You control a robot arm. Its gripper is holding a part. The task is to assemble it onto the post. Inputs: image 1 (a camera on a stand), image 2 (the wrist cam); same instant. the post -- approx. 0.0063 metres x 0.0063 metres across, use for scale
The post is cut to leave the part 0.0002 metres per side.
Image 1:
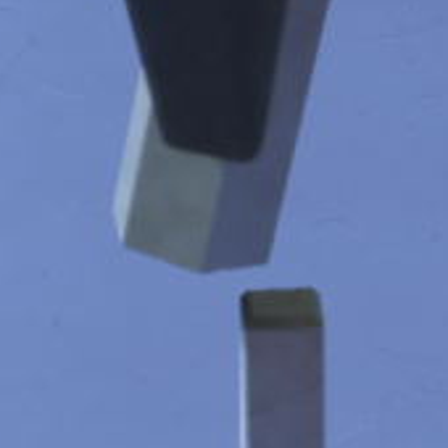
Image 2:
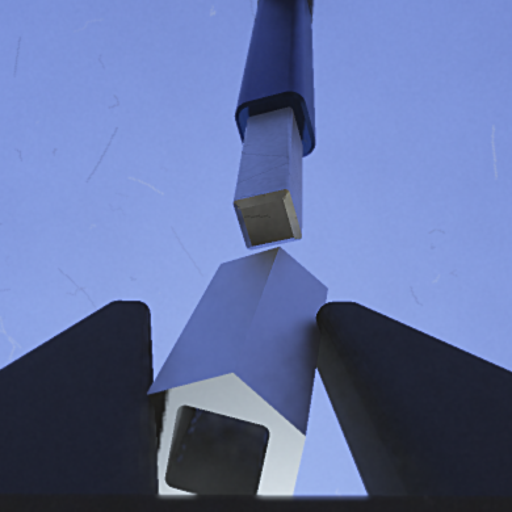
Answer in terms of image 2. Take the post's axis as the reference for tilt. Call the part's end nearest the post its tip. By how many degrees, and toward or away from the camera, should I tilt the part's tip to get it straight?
12 degrees, toward the camera.
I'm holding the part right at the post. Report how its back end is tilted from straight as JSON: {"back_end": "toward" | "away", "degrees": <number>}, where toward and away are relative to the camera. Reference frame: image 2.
{"back_end": "toward", "degrees": 12}
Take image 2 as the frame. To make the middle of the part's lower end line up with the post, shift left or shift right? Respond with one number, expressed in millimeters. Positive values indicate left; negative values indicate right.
0.7
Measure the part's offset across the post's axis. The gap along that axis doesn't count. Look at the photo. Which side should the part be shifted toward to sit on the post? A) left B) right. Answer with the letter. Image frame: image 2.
A
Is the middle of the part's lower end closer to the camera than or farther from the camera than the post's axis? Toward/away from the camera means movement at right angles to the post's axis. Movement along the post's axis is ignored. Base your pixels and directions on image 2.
Farther
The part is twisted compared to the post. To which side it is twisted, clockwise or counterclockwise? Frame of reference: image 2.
Clockwise
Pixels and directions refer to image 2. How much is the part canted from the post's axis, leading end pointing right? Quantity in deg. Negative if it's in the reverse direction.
5
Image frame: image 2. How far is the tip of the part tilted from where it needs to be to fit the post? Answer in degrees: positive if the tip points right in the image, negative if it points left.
+5°
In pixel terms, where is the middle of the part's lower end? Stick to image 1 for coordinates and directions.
(189, 239)
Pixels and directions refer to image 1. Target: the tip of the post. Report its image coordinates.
(281, 302)
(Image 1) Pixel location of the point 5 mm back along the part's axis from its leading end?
(201, 180)
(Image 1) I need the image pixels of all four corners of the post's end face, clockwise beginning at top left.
(245, 288), (312, 285), (317, 315), (249, 318)
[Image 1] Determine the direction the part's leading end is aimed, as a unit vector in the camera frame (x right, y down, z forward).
[-0.17, 0.86, 0.49]
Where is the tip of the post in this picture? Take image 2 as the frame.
(267, 223)
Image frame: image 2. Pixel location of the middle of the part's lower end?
(268, 303)
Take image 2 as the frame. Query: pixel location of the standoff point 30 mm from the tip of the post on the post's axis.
(253, 387)
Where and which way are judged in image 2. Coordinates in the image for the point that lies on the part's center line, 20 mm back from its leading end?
(243, 378)
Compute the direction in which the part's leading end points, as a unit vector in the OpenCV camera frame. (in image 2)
[0.25, -0.21, 0.94]
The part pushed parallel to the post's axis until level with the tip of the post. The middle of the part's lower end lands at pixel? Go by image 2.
(269, 281)
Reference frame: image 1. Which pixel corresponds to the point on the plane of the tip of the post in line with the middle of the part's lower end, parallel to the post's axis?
(190, 296)
